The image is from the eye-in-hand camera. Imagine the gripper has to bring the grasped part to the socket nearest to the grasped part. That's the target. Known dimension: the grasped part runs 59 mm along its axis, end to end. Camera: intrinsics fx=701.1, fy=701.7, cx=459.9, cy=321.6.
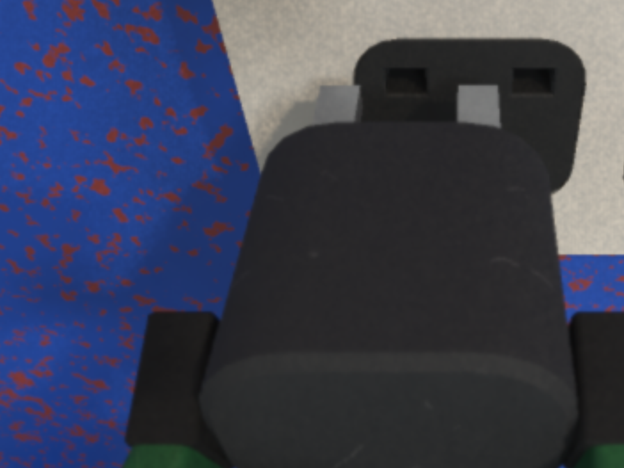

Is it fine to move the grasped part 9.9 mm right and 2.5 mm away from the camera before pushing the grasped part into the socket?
Yes. It's already straight, so go ahead.
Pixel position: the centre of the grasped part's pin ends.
(412, 143)
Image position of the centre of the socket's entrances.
(468, 128)
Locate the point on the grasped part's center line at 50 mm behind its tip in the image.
(396, 384)
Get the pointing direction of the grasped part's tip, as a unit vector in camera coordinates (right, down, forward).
[0.00, -0.78, 0.63]
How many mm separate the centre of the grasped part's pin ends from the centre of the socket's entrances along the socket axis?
8.2 mm
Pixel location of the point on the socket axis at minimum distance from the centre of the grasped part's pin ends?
(469, 157)
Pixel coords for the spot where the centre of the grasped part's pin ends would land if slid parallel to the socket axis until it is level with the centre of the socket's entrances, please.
(414, 115)
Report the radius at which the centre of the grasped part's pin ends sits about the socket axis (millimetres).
10.2 mm
